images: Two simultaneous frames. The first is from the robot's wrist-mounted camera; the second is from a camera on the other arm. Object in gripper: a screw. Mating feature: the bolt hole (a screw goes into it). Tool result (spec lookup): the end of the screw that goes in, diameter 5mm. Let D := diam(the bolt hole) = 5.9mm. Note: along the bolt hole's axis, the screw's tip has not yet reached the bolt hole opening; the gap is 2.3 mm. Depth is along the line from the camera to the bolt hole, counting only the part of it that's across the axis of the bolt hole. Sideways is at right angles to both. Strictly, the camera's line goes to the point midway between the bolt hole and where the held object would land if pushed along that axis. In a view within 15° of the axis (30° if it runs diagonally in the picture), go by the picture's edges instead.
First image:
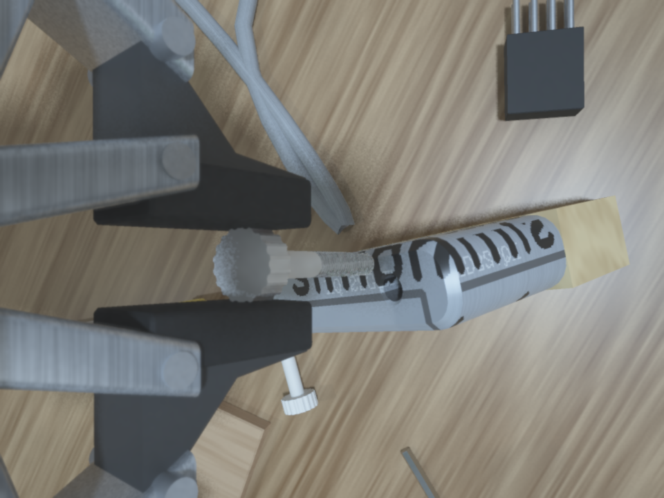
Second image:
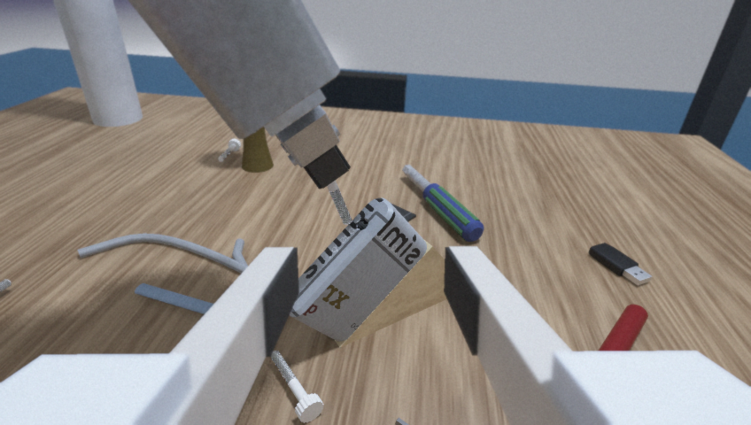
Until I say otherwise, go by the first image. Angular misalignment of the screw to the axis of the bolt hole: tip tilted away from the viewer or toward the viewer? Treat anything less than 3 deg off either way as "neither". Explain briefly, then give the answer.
If it were straight, the screw would be seen about 50° from end-on
It's seen about 29° from end-on
Its tail end leans 50 - 29 = 21° toward the viewer, so its tip points away from the viewer
Final answer: Away
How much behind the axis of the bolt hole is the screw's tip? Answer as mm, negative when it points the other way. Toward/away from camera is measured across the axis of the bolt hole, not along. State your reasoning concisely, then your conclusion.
The first image: tip at (364, 263), bolt hole at (390, 289)
The second image: tip at (347, 221), bolt hole at (362, 224)
Let g be the gap along the axis, d the offset away from the first image's camera, and s the offset downward in the first image
s ≈ -6.7 mm
In the first image it looks 3.8 mm out along the axis: 0.74 g + 0.67 d + 0.03 s = 3.8
In the second image it looks 4.0 mm across the axis (down is positive): 1.0 d - 0.09 s = 4.0
Solving: g = 2.3 mm, d = 3.4 mm
Final answer: 3.4
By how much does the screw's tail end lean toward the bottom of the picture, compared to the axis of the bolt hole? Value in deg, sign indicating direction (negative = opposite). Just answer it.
-6
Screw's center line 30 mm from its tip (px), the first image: (277, 264)
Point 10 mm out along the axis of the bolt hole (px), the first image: (355, 299)
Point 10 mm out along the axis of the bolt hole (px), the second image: (351, 214)
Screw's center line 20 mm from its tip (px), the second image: (333, 189)
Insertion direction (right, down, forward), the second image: [0.50, 0.51, 0.70]
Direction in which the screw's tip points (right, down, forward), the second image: [0.30, 0.78, 0.55]
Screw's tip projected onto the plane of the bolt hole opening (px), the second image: (350, 224)
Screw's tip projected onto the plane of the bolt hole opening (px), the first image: (372, 262)
